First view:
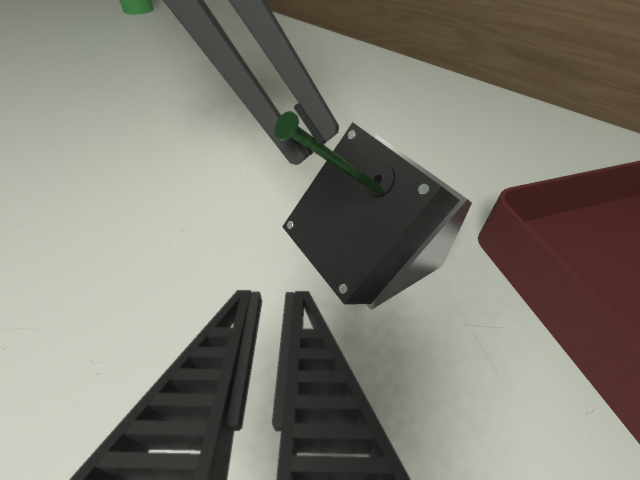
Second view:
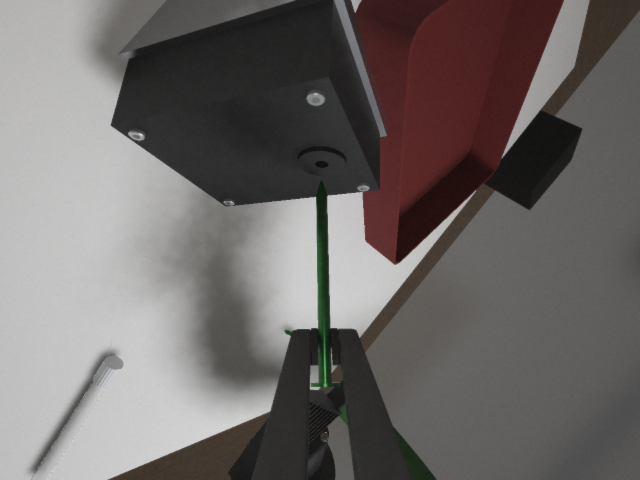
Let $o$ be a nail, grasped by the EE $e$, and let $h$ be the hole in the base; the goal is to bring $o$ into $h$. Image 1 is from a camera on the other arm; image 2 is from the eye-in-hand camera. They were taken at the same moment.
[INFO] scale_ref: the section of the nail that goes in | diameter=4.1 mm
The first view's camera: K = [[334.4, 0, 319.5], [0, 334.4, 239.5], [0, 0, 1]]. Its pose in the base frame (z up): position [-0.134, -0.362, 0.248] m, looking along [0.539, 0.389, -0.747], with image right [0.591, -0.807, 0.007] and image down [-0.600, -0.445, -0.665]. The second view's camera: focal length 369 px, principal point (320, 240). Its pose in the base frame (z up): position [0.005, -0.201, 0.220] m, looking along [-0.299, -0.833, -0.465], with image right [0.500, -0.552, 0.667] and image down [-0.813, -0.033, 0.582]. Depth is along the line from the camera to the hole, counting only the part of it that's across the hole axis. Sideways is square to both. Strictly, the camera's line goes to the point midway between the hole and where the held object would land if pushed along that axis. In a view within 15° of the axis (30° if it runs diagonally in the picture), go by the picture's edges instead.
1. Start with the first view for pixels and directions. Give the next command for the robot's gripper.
Tilt the nail's rear end 4° toward the bottom of the picture, pivoting on its tip. Move the nail 4.4 mm toward the top of the picture and 7.8 mm away from the viewer. Then slide it straight in.
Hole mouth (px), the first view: (377, 179)
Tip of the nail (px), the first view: (383, 193)
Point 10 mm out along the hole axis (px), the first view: (367, 173)
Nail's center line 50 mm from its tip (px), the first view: (323, 151)
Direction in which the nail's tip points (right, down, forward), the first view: [0.57, 0.18, 0.80]
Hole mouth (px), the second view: (321, 164)
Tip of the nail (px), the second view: (321, 180)
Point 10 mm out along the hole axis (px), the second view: (320, 190)
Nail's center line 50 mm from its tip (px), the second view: (324, 317)
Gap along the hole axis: 1.6 mm
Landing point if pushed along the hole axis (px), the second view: (321, 176)
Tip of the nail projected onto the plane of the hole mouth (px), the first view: (384, 193)
